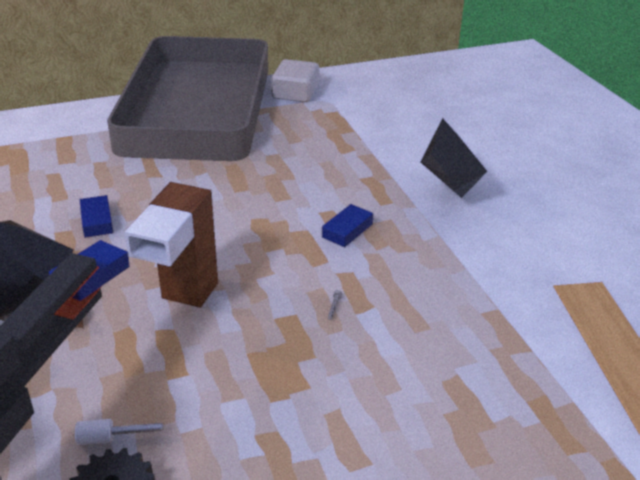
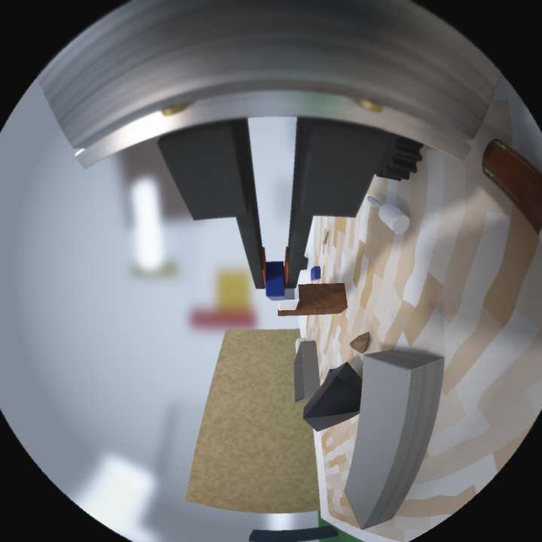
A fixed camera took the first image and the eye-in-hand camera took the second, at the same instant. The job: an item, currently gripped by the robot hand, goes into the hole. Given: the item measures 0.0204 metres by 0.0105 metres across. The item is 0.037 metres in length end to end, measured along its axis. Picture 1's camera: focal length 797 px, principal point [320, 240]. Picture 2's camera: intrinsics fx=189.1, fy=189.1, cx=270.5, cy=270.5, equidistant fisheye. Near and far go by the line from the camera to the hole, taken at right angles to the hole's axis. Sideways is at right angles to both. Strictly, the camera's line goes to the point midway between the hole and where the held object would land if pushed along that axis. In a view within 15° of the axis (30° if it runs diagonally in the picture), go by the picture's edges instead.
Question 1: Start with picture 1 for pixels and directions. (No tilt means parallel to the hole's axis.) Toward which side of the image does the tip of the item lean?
Right
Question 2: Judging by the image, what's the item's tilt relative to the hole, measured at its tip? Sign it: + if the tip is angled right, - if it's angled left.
12°
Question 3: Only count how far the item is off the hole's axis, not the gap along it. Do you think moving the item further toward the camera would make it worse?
Yes
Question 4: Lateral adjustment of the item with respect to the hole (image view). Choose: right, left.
Right
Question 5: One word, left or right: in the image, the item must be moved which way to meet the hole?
right
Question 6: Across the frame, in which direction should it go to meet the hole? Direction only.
right
